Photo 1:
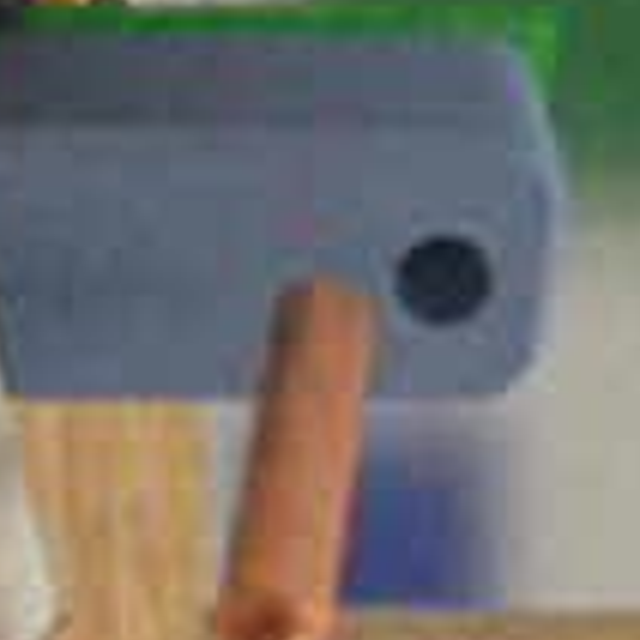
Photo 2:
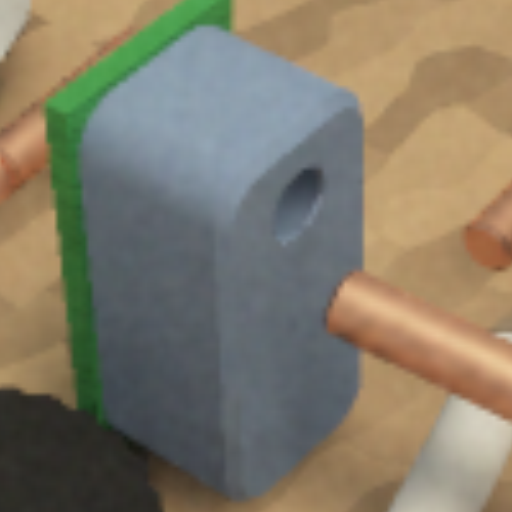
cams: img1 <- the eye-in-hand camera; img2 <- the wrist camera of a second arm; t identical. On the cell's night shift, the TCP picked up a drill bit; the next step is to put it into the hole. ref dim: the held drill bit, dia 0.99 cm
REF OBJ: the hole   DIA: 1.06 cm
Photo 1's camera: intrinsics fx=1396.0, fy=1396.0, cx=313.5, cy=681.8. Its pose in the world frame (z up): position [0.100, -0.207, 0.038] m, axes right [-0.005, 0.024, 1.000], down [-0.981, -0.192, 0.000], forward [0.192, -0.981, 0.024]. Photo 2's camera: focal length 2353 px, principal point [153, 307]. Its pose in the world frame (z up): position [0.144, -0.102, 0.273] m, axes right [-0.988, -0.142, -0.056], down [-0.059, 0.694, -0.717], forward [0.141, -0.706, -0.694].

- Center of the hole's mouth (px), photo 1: [440, 283]
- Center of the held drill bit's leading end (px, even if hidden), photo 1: [323, 311]
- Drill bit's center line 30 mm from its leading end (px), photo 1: [287, 532]
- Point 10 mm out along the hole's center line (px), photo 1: [448, 334]
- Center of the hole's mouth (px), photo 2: [299, 204]
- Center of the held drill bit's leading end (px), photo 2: [337, 298]
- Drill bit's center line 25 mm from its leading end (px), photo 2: [497, 375]
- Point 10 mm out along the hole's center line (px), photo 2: [356, 234]
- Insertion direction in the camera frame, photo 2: [-0.75, -0.43, 0.50]
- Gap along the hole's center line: 8 mm
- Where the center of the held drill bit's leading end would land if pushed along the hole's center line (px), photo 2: [295, 275]
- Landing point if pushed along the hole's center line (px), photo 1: [322, 273]

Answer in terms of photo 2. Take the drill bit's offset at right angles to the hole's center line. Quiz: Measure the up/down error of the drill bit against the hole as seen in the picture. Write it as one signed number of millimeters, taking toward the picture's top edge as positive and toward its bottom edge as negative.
-9 mm

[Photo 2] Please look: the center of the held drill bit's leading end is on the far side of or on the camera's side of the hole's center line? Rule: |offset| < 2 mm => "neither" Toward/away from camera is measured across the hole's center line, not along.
Far side

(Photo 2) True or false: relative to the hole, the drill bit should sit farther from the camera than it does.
False

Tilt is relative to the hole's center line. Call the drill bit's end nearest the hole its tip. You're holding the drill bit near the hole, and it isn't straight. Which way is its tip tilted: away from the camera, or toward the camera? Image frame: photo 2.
toward

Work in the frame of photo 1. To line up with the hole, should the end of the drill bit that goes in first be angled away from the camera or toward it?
away

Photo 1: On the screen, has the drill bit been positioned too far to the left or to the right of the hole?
It has been positioned too far to the left.

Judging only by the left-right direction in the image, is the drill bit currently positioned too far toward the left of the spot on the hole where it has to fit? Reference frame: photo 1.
Yes
